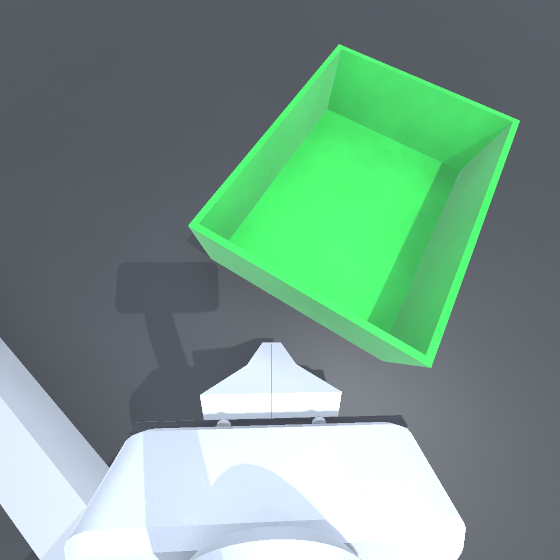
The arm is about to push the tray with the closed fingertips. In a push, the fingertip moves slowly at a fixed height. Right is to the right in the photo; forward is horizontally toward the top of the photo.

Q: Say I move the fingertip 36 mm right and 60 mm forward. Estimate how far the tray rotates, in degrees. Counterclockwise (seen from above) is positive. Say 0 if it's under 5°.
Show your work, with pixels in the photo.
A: The push goes from [271, 347] to [323, 257].
In the photo, it goes mostly up.
The center of mass is at [355, 199]. Projected to the push's height, it's at [352, 204].
The push's line passes through the center of mass.
Pushing up, through the center of mass, slides it with almost no turn.
Answer: 0
